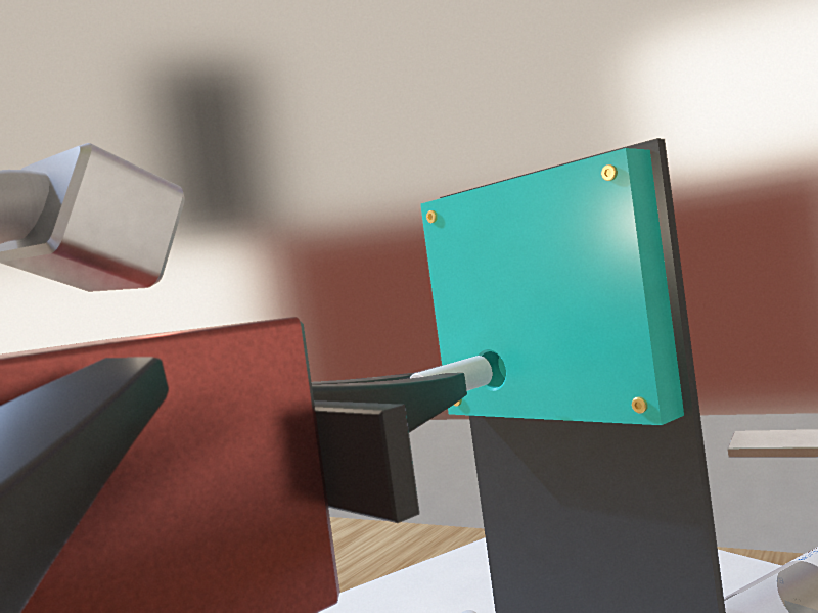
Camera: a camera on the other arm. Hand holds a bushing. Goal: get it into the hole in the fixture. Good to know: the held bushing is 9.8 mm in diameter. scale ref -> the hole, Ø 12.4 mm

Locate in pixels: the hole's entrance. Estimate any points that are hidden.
[490, 370]
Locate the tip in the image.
[480, 370]
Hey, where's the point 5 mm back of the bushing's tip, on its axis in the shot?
[470, 373]
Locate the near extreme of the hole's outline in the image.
[503, 366]
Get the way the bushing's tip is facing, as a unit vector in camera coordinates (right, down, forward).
[0.74, -0.15, 0.66]
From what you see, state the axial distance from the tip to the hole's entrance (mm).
8.0 mm
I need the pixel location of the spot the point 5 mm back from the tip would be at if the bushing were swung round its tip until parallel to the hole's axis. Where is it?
[470, 373]
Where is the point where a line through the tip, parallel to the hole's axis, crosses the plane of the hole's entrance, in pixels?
[497, 366]
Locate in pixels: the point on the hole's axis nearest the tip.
[473, 374]
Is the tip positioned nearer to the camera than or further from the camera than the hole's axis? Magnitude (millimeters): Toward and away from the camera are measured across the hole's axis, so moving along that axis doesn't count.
nearer, 3.5 mm
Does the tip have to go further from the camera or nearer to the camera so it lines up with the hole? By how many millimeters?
further, 3.5 mm
